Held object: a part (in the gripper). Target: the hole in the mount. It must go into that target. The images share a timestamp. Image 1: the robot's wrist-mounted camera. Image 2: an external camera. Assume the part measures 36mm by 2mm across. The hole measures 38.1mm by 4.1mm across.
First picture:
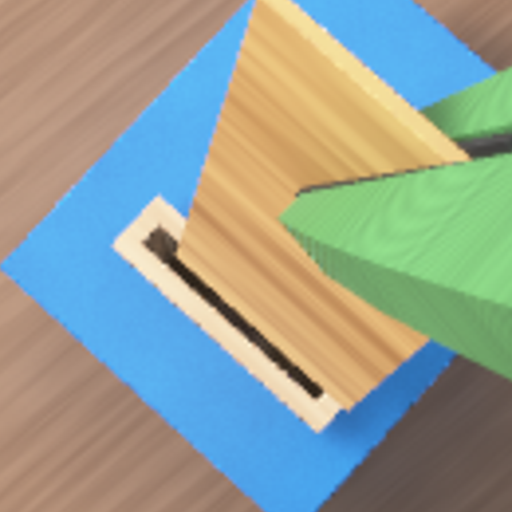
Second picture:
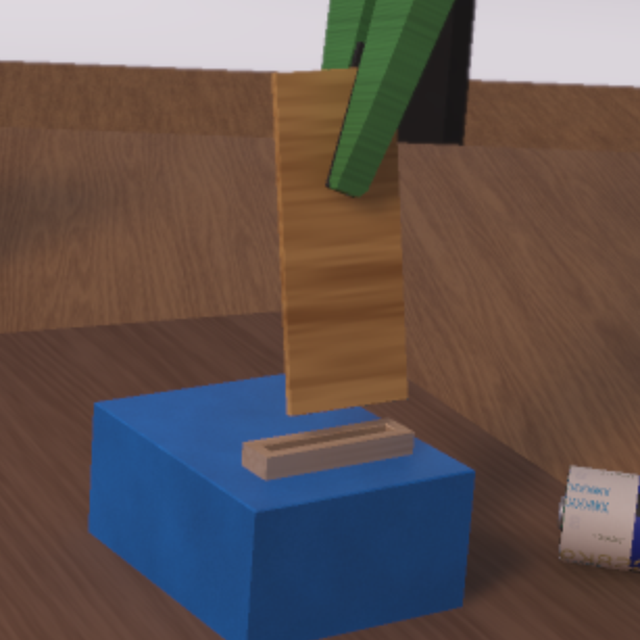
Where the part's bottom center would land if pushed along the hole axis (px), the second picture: (346, 433)
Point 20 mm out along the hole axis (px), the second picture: (335, 362)
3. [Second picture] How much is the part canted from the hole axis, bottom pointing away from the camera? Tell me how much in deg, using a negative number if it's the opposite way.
-10
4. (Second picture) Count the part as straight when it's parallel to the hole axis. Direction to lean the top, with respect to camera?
Toward the camera.
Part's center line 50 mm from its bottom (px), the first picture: (328, 227)
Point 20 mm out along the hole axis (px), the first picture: (235, 297)
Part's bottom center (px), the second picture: (348, 407)
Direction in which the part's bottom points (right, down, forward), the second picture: [0.05, 1.00, 0.08]
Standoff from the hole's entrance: 7 mm
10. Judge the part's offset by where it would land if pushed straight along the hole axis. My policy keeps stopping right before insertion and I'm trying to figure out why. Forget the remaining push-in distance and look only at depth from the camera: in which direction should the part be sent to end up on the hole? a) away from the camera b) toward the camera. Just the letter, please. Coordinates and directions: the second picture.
b
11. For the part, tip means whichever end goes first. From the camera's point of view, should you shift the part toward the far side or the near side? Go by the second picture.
The near side
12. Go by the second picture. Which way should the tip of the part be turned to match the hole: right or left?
Left
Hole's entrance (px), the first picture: (237, 312)
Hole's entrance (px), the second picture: (329, 437)
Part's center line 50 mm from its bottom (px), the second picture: (339, 211)
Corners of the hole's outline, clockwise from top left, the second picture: (262, 445), (385, 424), (395, 429), (271, 450)
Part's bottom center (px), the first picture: (264, 328)
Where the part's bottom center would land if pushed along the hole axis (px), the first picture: (264, 332)
